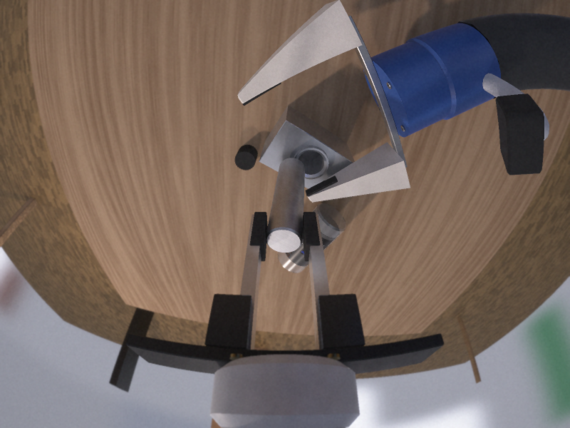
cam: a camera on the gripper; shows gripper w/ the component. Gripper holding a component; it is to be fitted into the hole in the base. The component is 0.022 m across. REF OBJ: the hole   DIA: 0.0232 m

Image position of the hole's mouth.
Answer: (311, 164)
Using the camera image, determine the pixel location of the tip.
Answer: (292, 168)
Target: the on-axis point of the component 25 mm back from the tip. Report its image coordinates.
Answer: (290, 185)
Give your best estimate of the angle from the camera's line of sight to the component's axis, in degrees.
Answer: 30.9
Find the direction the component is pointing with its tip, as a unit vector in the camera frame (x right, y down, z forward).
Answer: [0.08, -0.66, 0.75]
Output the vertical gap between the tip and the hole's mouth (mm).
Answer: 2.0
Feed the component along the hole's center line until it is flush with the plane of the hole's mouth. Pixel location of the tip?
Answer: (292, 167)
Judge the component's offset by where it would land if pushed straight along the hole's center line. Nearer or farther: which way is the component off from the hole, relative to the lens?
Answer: Farther
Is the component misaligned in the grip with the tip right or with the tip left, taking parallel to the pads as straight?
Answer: Right
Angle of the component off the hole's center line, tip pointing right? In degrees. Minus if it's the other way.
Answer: 2.2
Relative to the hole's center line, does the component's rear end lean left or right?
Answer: Left
